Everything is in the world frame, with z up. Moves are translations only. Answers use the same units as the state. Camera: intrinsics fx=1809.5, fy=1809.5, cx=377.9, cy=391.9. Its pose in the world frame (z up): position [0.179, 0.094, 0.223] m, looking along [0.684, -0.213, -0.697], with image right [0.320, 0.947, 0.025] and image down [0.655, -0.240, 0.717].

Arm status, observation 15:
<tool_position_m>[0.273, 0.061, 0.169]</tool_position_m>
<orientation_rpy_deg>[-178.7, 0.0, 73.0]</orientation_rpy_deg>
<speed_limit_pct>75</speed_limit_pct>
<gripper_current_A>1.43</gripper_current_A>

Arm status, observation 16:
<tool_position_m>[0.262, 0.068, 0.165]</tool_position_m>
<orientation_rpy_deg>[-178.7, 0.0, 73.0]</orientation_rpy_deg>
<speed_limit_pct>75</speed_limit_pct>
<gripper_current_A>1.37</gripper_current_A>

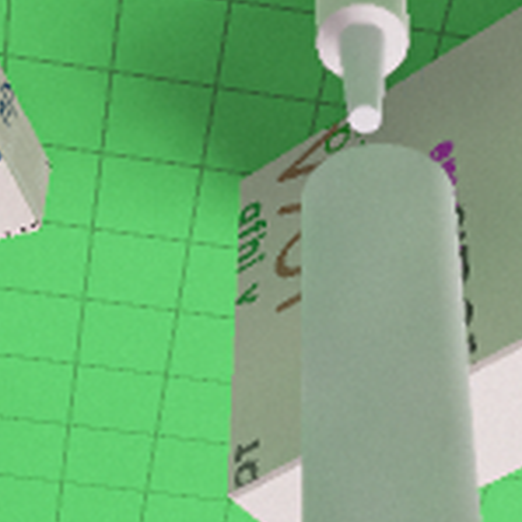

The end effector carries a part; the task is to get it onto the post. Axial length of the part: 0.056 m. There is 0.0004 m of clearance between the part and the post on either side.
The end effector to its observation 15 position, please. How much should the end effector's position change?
[0.011, -0.007, 0.004]

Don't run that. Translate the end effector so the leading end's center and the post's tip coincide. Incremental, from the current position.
[0.001, -0.001, -0.012]
